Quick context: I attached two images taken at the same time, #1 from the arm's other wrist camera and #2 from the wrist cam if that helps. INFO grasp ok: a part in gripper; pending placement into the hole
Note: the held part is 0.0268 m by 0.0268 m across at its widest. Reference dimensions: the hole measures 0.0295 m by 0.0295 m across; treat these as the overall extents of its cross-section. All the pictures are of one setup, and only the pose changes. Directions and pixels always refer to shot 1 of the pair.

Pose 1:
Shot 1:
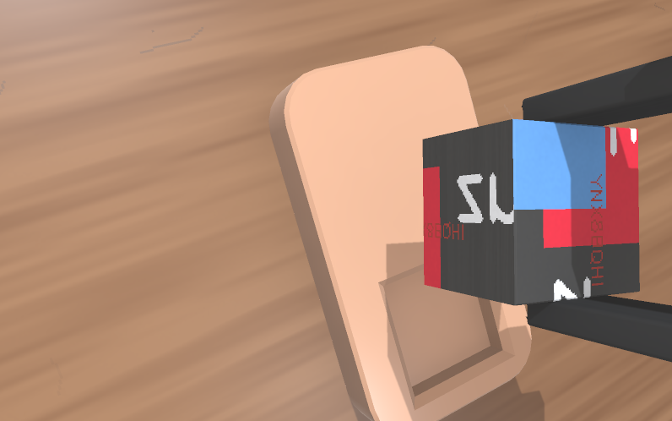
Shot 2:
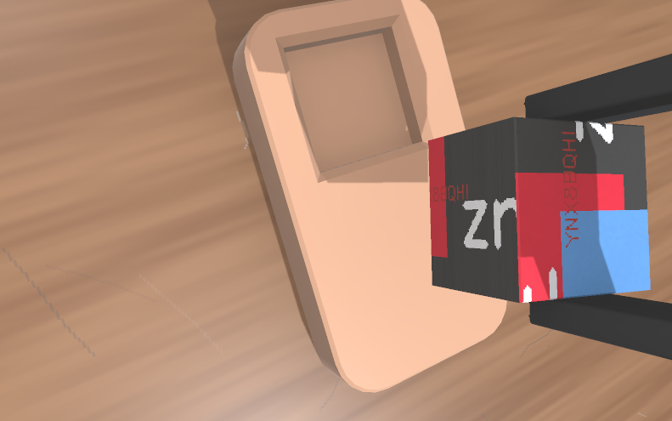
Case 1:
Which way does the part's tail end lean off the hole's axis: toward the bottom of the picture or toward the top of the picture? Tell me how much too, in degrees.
1 degree down

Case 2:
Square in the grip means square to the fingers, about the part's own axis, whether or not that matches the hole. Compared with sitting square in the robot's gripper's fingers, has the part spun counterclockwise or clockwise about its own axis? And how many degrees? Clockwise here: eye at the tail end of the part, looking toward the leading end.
0 degrees

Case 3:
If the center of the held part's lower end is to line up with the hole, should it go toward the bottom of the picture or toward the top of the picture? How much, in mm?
25.0 mm down

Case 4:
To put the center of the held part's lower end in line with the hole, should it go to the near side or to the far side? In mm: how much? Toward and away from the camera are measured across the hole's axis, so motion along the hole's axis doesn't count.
18.2 mm to the far side

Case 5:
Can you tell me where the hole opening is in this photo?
(450,321)

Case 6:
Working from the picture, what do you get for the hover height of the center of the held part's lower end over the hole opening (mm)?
28.3

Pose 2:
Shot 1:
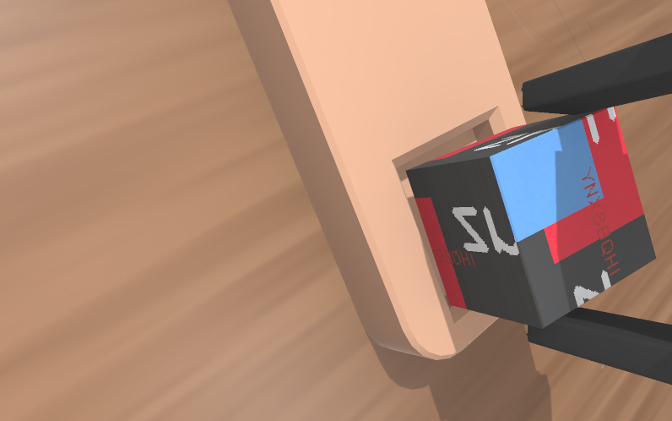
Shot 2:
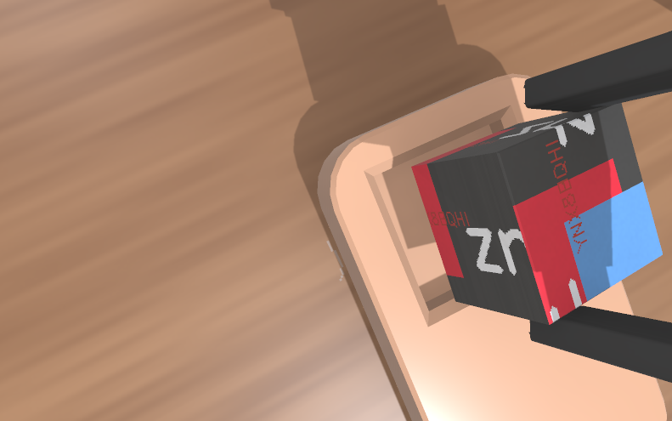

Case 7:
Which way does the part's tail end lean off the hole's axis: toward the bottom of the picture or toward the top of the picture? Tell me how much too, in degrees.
3 degrees down

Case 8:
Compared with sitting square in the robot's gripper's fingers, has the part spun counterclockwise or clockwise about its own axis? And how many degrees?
20 degrees counterclockwise

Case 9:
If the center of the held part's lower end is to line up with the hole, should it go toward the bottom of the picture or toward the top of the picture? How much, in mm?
1.1 mm up

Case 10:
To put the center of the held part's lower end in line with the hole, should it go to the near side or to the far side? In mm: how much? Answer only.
2.3 mm to the far side

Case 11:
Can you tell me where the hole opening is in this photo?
(477,208)

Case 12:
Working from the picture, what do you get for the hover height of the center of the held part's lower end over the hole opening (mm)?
2.7

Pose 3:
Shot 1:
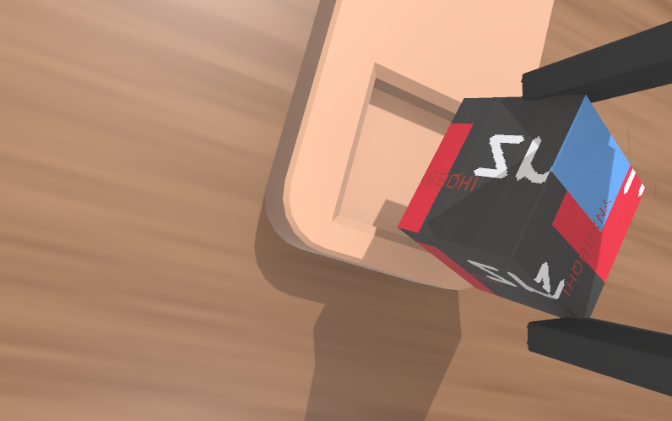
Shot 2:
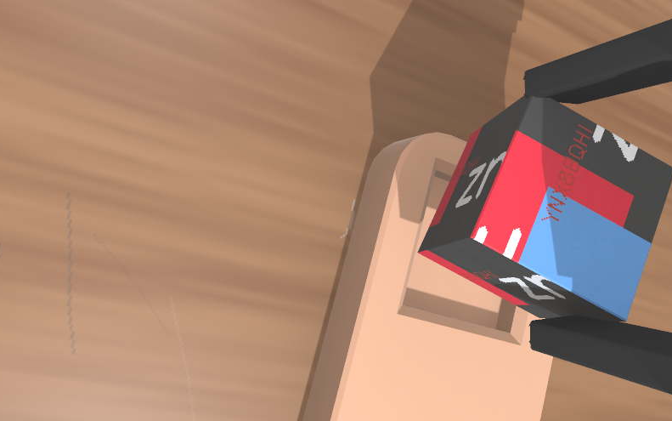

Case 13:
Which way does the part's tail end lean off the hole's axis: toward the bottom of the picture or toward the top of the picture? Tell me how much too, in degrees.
11 degrees down

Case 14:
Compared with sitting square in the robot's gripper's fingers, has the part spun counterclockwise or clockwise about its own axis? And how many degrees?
29 degrees clockwise

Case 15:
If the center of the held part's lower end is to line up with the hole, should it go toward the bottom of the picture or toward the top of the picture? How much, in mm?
7.1 mm up

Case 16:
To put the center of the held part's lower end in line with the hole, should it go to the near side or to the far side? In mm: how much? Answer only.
2.4 mm to the near side

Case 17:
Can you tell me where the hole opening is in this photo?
(422,167)

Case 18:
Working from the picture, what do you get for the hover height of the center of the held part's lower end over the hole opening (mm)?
11.1

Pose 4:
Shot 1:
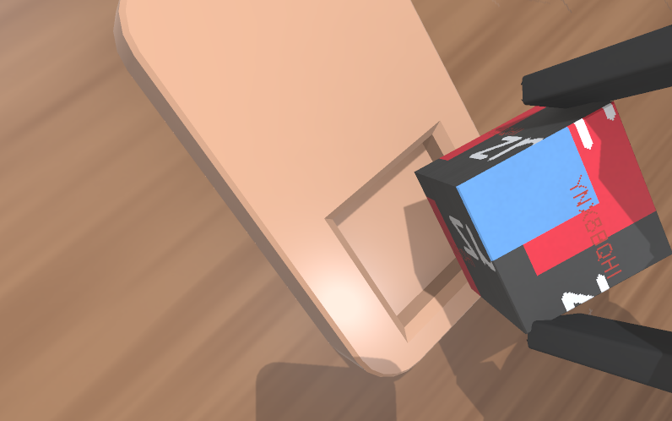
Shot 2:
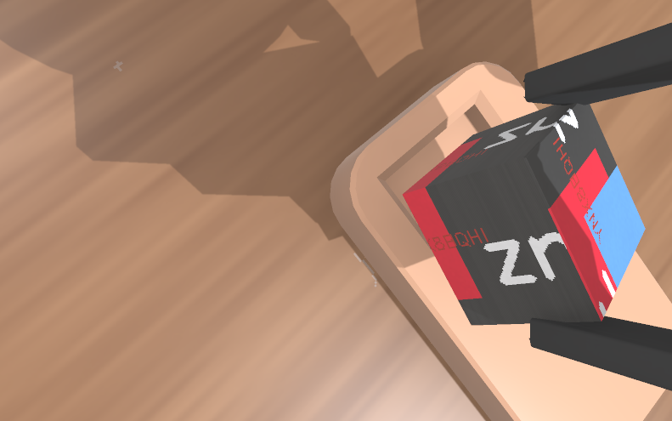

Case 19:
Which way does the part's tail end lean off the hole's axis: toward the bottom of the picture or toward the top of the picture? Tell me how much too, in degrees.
8 degrees down

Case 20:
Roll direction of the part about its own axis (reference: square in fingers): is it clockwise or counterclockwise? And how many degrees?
28 degrees counterclockwise

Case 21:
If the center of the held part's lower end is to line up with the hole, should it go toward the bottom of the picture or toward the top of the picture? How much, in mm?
8.5 mm down

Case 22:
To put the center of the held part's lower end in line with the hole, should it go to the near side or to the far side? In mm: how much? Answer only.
9.0 mm to the near side

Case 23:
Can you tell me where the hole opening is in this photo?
(423,231)

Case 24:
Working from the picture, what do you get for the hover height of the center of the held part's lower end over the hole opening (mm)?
11.8
